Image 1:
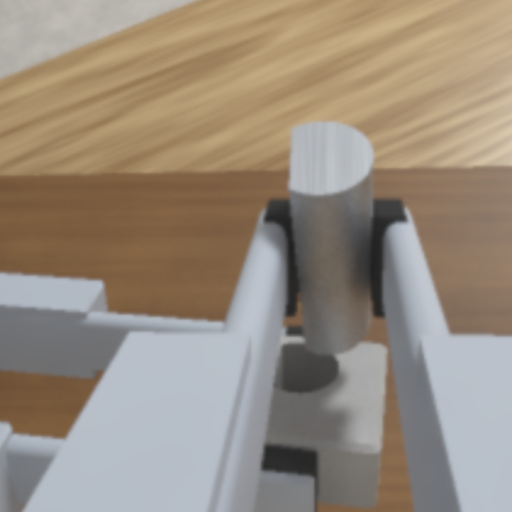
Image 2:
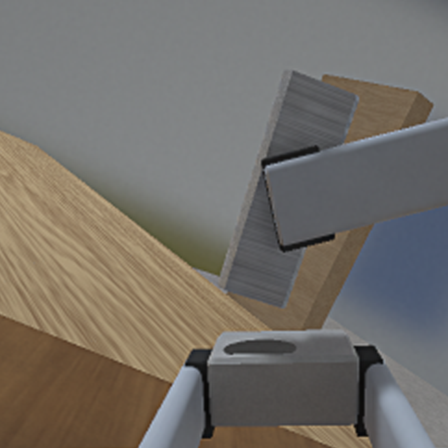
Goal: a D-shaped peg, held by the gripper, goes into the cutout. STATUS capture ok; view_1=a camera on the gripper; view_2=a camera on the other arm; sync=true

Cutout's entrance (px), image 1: [299, 366]
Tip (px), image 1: [329, 320]
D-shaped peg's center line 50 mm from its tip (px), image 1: [321, 182]
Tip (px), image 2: [252, 294]
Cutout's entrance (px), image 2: [260, 348]
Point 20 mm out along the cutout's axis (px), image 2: [258, 278]
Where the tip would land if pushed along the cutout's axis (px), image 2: [253, 342]
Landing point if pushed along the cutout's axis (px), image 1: [327, 363]
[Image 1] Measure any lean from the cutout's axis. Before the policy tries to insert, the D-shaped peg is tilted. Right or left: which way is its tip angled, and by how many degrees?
Right, 3.1 degrees
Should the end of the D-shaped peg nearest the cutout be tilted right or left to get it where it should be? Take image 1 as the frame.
left
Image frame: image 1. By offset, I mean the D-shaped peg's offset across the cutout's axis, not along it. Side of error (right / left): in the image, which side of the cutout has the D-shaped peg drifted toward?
Right
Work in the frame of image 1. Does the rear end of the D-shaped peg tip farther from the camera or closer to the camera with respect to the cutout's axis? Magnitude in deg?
Closer, 19.9 degrees
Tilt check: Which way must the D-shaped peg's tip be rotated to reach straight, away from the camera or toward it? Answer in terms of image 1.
The tip must be rotated 19.9° toward the camera.
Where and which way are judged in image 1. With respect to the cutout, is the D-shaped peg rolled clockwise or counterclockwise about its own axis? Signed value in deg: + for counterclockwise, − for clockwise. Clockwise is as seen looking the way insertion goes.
5.7
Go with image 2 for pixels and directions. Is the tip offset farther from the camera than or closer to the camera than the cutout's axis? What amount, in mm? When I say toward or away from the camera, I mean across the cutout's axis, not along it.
Farther, 7 mm
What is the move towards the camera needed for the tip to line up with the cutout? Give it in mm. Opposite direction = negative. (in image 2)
7
